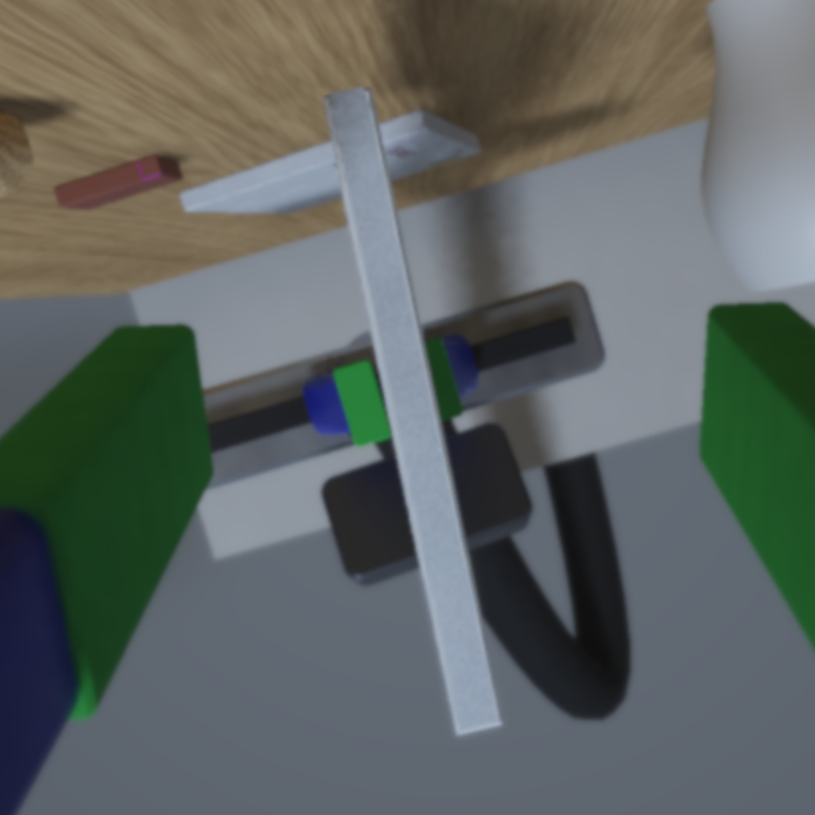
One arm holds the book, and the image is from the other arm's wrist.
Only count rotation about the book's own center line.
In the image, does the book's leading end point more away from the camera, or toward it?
Toward
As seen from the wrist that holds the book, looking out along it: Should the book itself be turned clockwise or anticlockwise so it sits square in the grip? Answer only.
Clockwise
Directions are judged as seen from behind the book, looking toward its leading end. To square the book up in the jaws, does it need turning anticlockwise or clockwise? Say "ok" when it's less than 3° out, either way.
Clockwise
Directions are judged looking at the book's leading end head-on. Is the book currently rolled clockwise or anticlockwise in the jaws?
Clockwise
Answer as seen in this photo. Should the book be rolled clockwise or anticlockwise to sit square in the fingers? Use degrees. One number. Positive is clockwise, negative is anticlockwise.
-5
